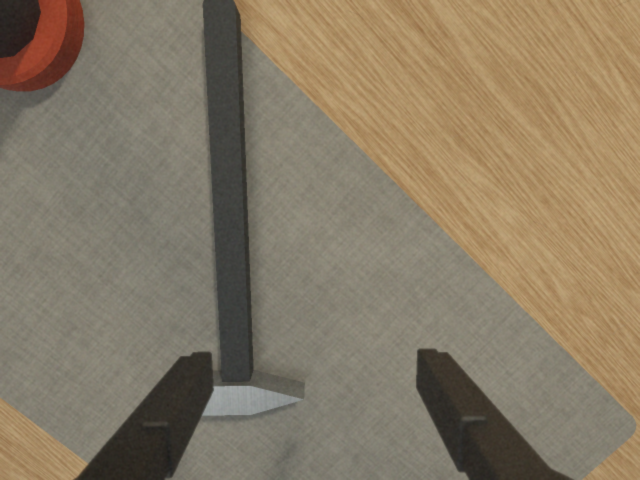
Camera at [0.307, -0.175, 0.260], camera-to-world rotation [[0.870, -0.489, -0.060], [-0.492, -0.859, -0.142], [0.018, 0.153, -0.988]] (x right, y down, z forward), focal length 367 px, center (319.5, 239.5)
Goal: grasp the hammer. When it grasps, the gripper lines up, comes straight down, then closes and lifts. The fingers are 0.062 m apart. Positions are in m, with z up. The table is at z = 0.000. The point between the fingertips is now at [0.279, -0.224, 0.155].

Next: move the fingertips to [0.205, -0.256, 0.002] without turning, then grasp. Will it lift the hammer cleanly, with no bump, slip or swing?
Yes.

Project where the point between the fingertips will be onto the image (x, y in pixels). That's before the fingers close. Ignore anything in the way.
[248, 347]
